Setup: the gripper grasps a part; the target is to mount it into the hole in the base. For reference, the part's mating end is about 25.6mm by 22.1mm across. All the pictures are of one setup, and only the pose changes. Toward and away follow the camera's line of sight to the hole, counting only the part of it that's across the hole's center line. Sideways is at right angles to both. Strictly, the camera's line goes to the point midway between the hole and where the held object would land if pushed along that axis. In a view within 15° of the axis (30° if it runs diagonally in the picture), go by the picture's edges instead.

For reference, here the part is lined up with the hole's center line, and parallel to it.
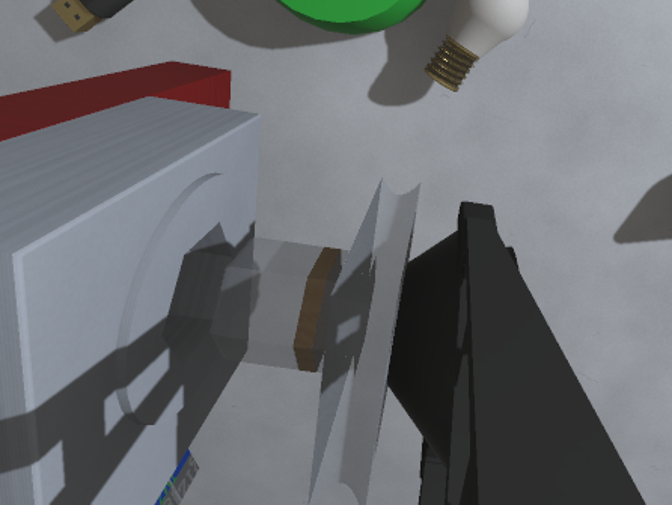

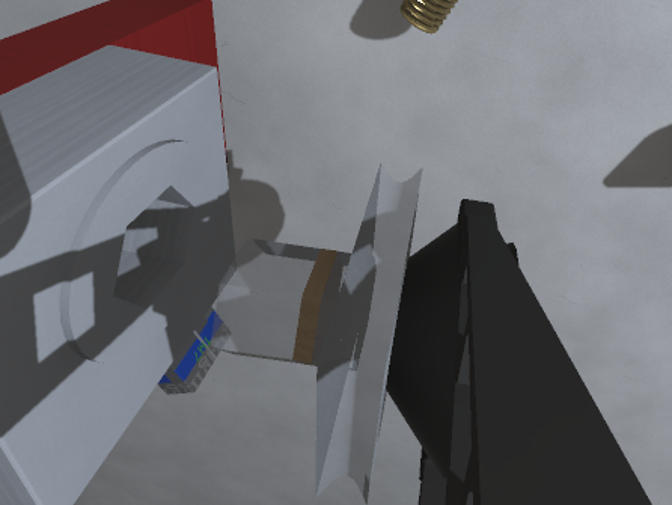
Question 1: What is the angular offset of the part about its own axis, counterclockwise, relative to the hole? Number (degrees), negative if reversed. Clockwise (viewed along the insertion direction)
0
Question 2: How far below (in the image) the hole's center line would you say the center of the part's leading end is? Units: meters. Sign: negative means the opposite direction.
0.0065
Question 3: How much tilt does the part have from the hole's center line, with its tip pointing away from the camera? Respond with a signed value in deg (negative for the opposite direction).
-3
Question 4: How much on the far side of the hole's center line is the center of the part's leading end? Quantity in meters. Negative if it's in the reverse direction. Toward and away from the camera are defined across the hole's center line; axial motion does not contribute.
-0.0068

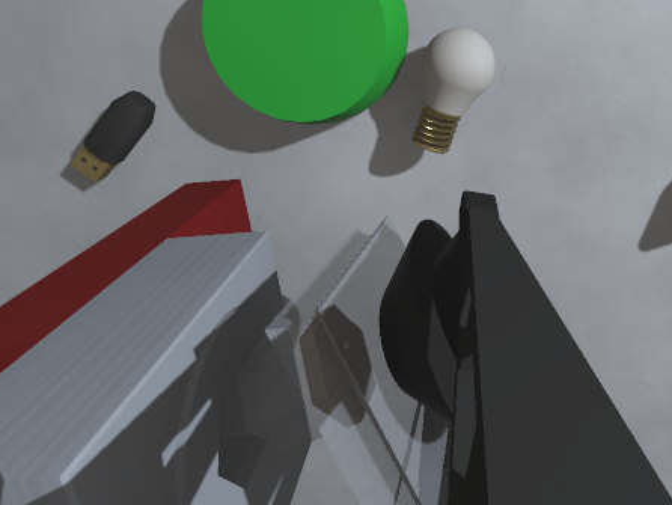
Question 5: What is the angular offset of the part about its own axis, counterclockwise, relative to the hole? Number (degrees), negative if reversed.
-9
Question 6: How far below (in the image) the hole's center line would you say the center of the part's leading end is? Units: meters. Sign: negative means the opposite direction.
-0.0049
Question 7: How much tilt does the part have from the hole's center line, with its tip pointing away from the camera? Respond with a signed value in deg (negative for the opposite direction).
15
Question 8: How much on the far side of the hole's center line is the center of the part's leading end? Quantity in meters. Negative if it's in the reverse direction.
-0.0039

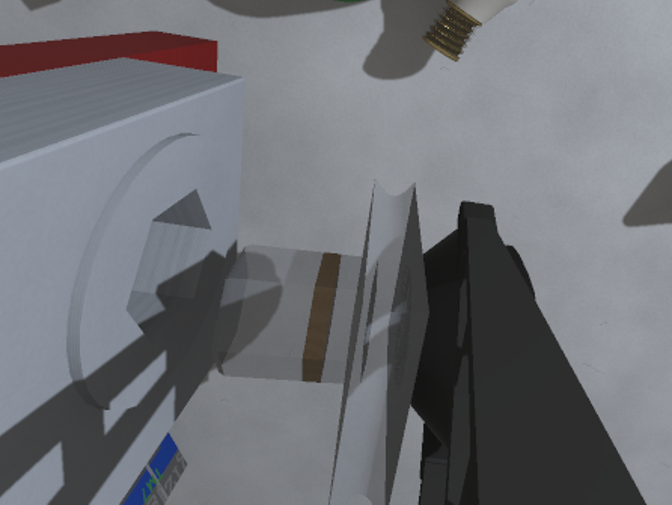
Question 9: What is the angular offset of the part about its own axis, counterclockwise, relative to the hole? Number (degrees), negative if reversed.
0
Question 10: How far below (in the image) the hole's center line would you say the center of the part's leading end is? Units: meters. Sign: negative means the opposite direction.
0.0066
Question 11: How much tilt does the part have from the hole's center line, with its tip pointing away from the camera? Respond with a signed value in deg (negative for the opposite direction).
-7
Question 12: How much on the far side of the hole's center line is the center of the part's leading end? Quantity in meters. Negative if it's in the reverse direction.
0.0067

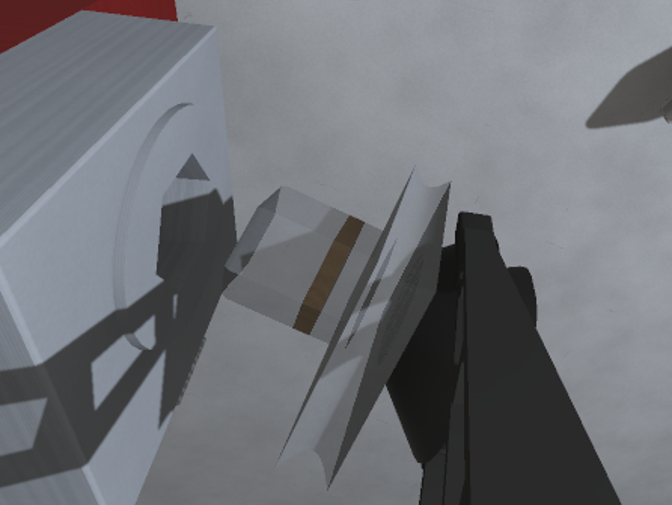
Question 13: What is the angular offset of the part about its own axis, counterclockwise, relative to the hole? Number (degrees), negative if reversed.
-15
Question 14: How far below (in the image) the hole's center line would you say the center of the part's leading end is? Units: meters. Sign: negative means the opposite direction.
0.0024
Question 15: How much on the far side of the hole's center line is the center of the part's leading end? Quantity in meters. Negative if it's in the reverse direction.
-0.0025

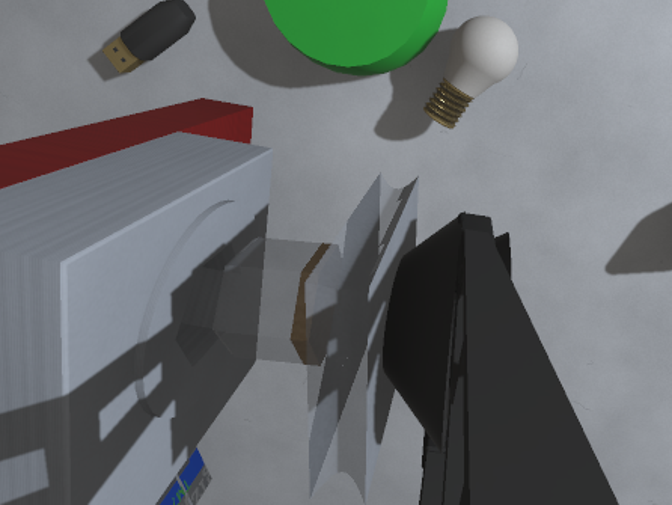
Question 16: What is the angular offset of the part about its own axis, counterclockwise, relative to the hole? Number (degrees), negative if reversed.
3
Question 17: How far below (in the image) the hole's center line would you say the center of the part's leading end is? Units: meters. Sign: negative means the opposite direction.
-0.0029
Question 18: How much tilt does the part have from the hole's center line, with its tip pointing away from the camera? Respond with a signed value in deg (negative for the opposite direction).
3
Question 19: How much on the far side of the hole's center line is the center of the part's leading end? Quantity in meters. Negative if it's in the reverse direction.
-0.0136
